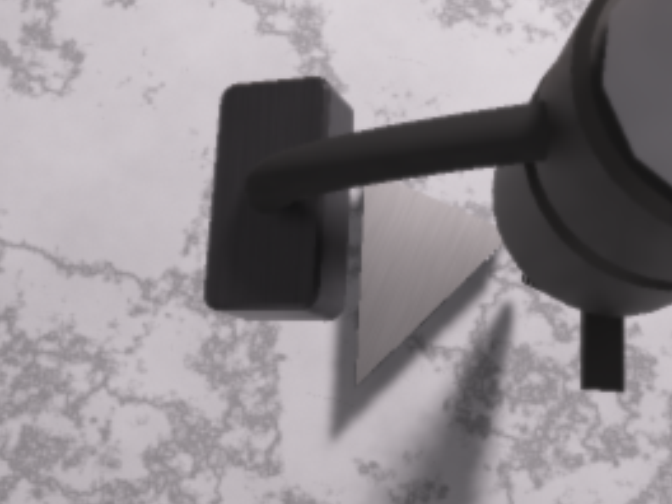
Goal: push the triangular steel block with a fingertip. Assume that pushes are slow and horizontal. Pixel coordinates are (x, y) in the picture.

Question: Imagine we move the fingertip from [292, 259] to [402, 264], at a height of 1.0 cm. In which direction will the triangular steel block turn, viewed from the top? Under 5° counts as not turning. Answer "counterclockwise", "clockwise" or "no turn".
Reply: no turn
